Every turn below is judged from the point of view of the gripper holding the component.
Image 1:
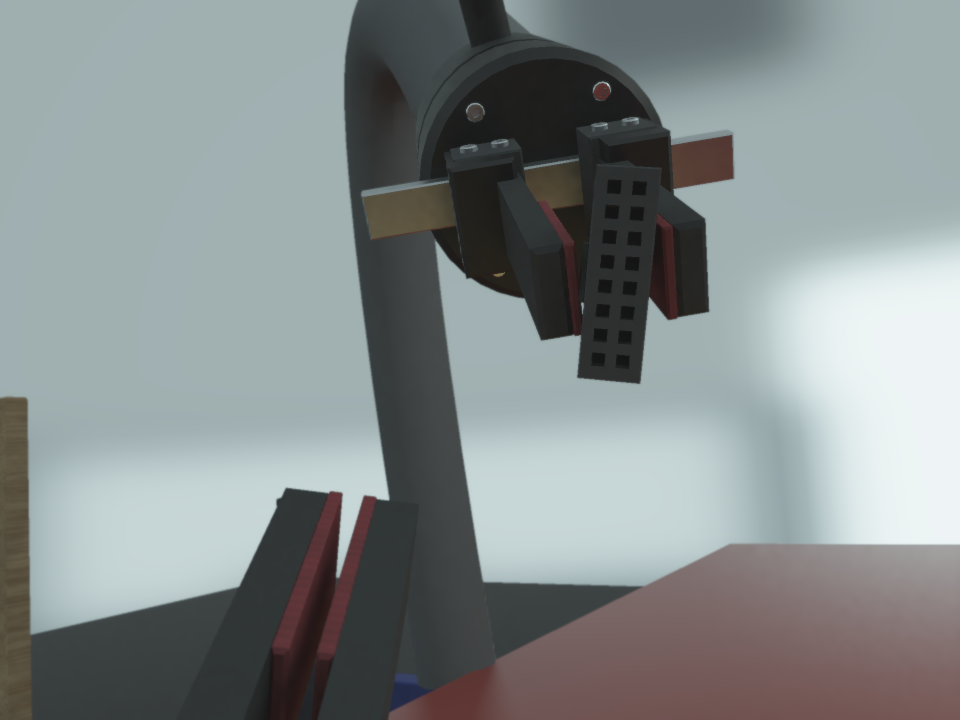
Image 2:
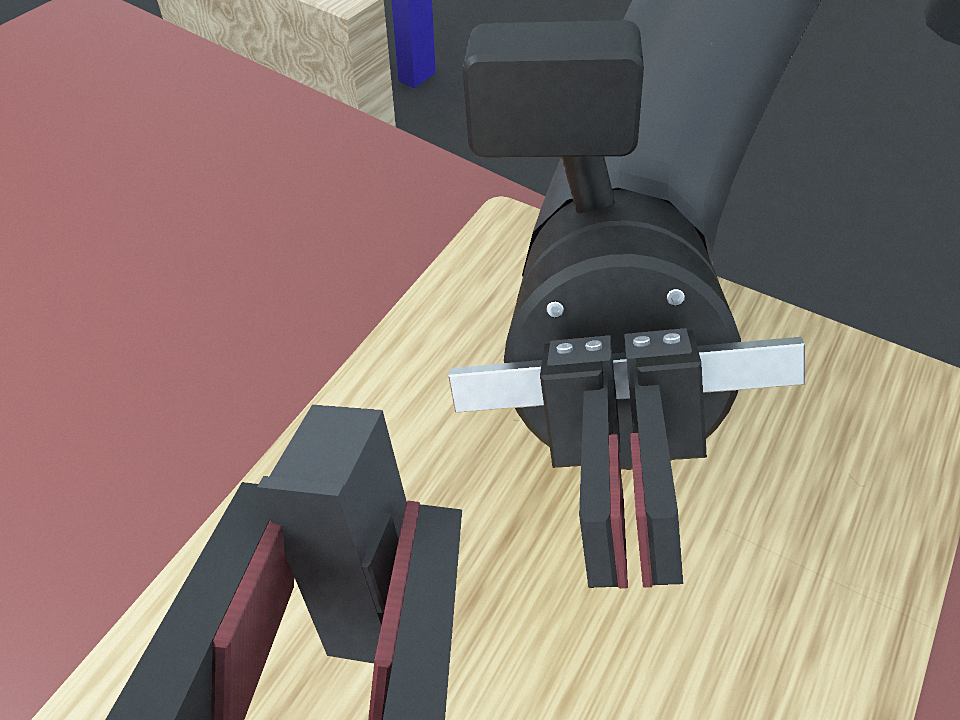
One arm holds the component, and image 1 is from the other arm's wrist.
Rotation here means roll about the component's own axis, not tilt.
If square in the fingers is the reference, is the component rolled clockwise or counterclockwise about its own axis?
Counterclockwise

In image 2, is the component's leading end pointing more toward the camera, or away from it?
Away
